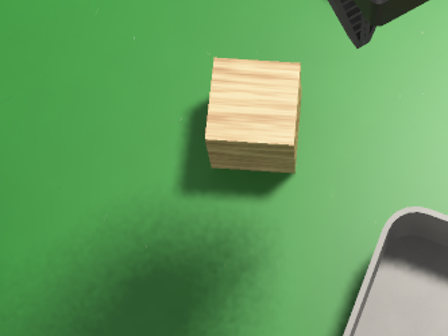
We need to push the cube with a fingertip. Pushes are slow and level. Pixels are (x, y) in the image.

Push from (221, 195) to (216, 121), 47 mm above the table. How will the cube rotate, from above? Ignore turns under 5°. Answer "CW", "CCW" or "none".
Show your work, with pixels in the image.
In the image, it goes mostly up.
The center of mass is at (255, 116). Projected to the push's height, it's at (254, 107).
The push's line passes left of the center of mass.
Pushing up, left of the center of mass, turns it clockwise.
Answer: CW
